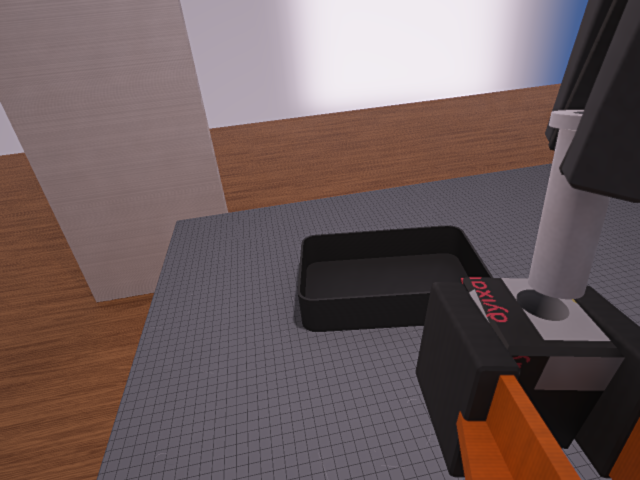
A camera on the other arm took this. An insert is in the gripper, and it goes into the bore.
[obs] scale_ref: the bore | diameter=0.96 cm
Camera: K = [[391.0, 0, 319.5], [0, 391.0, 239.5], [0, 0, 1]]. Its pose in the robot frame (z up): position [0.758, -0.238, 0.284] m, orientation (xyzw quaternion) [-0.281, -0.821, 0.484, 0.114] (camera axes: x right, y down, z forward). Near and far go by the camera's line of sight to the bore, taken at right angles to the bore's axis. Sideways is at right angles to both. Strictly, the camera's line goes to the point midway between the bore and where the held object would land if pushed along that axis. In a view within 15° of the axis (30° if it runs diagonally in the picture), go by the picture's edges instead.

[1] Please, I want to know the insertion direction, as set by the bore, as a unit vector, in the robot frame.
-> [0.10, -0.08, -0.99]
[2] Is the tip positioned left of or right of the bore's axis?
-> Right
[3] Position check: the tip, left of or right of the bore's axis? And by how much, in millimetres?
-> Right, 0.8 mm
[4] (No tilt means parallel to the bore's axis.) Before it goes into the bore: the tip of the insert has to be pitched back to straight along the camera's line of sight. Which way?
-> Away from the lens
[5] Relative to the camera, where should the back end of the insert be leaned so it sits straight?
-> Toward the camera
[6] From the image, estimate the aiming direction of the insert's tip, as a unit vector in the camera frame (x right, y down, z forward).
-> [0.02, 0.92, 0.38]
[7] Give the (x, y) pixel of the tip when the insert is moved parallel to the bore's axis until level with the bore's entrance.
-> (542,316)
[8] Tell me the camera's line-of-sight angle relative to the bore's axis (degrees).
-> 57 degrees
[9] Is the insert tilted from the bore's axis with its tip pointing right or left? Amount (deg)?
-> Right, 8 degrees
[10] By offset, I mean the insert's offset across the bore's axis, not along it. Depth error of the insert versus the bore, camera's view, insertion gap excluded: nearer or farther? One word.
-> nearer
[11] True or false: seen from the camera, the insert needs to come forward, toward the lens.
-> False
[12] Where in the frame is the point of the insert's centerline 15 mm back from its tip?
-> (574,207)
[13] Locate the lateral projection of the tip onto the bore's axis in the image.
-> (554,275)
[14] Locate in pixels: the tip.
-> (555,286)
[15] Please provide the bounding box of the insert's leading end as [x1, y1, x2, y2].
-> [528, 275, 584, 299]
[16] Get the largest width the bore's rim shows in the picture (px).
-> 56 px
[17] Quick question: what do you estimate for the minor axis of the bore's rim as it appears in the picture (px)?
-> 26 px
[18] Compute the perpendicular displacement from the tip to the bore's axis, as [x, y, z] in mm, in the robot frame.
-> [-3.4, -1.9, -0.2]
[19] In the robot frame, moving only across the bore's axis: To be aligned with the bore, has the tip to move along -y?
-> Yes
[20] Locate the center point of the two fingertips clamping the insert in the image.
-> (585,166)
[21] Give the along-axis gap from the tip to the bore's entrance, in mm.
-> 7.1 mm
